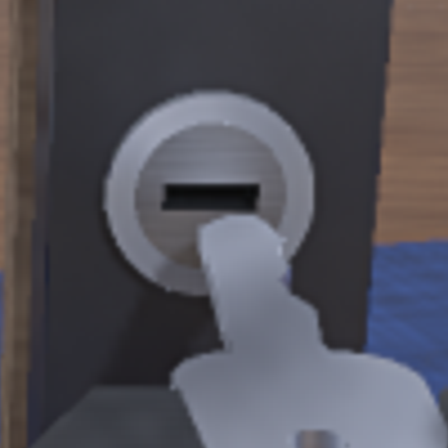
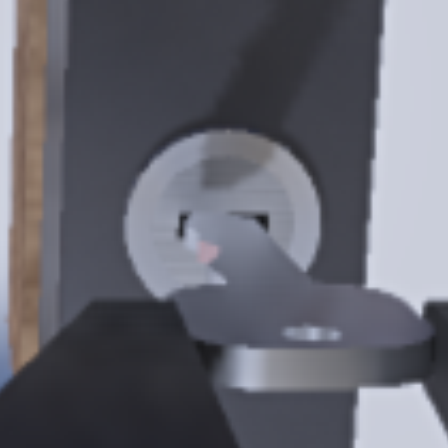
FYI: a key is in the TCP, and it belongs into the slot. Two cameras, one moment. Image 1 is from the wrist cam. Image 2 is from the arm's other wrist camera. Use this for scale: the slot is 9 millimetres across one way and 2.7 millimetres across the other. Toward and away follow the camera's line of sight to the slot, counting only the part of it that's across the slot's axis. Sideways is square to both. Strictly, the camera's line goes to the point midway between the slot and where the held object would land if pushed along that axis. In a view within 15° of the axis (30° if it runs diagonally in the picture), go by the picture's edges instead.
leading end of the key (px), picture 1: (241, 225)
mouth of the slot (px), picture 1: (210, 197)
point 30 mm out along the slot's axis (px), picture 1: (259, 301)
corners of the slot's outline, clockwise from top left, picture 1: (163, 182), (259, 184), (257, 211), (161, 210)
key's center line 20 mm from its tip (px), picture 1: (269, 313)
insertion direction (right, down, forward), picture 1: [0.01, -0.26, 0.97]
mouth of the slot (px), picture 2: (223, 225)
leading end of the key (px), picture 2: (205, 222)
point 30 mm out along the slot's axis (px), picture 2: (278, 330)
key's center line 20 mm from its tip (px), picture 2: (244, 271)
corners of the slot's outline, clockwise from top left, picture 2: (178, 212), (268, 213), (267, 239), (177, 238)
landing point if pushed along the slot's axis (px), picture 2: (200, 210)
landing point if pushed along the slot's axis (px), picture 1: (235, 213)
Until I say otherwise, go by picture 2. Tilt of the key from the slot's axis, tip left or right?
left
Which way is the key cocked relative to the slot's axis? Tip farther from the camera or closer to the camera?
farther
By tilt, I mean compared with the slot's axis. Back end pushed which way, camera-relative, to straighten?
Away from the camera.
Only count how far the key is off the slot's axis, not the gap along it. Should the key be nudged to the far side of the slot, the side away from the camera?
Yes
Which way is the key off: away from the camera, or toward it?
toward
